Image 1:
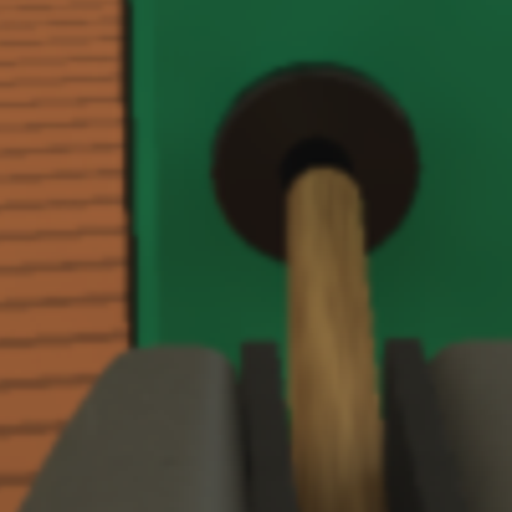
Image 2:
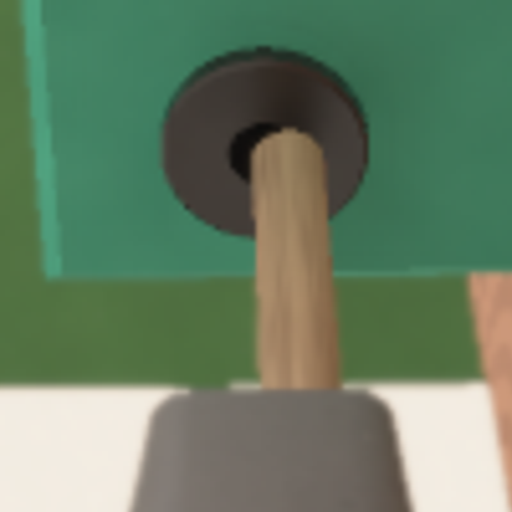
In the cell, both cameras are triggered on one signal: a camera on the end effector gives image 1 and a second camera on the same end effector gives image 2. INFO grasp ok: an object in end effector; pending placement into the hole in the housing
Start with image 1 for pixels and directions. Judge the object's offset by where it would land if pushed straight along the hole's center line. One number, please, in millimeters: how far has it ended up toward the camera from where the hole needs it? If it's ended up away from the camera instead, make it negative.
-1.8 mm
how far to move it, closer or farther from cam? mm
closer, 1.8 mm
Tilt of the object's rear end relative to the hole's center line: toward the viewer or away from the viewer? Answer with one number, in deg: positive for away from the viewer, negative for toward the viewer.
1
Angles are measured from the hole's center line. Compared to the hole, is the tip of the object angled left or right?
Right.
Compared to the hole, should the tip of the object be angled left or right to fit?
Left.
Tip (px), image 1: [324, 202]
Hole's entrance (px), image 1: [316, 171]
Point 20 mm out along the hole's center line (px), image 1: [337, 281]
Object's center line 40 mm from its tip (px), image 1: [338, 487]
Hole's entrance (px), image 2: [264, 154]
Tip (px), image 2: [288, 161]
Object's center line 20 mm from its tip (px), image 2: [298, 331]
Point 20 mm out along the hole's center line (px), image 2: [263, 309]
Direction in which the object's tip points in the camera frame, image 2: [-0.03, -0.58, 0.82]
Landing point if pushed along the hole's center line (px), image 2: [288, 149]
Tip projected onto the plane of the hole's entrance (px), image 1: [322, 194]
